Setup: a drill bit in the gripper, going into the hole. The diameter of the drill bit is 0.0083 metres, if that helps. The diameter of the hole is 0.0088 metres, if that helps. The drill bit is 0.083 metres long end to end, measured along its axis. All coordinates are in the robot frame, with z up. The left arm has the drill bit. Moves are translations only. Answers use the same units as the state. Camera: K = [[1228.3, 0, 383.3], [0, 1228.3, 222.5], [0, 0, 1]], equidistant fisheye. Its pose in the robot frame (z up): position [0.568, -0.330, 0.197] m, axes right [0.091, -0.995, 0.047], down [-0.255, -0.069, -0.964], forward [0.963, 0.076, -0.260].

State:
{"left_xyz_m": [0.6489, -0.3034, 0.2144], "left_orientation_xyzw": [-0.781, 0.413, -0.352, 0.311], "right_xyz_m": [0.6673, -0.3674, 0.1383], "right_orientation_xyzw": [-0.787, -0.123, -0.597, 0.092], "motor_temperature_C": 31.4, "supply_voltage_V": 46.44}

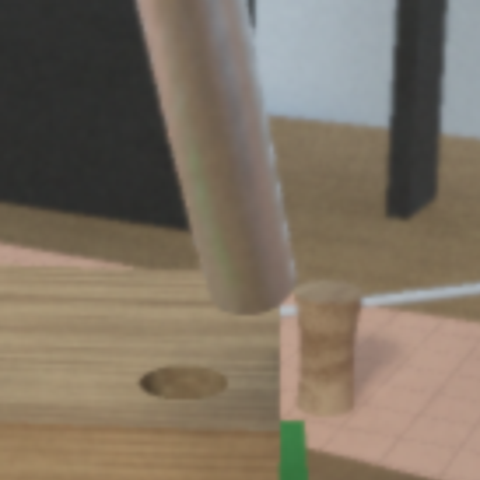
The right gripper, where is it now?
[0.6673, -0.3674, 0.1383]
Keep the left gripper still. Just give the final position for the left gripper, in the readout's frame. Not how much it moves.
[0.6489, -0.3034, 0.2144]
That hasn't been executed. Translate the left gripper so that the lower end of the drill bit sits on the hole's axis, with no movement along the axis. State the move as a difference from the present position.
[0.0024, 0.0073, 0.0000]
